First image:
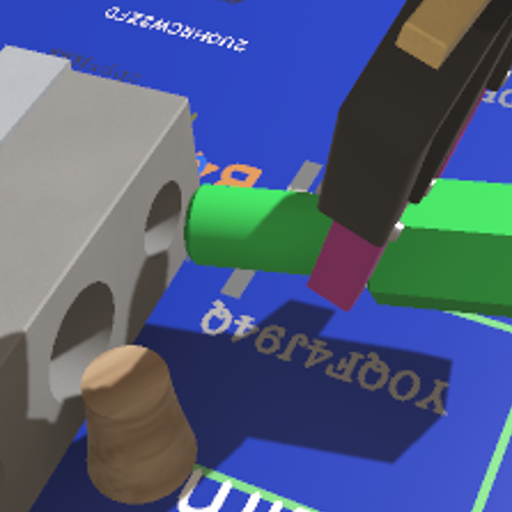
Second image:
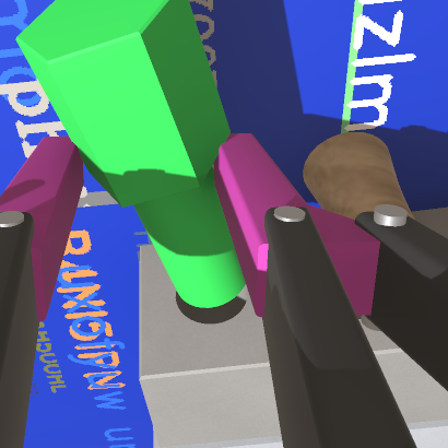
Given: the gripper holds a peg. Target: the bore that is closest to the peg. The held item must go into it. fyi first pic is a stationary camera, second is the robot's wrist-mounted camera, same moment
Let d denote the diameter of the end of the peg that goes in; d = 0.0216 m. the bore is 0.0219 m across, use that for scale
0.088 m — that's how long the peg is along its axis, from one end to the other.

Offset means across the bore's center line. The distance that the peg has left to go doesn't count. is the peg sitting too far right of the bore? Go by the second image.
yes

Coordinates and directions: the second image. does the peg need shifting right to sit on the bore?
no

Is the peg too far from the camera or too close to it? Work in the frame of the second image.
Too close to the camera, by 3.3 mm.

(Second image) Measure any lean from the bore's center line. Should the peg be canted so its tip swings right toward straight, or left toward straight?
Left

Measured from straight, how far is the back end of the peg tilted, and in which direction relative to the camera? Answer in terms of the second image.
3°, toward the camera
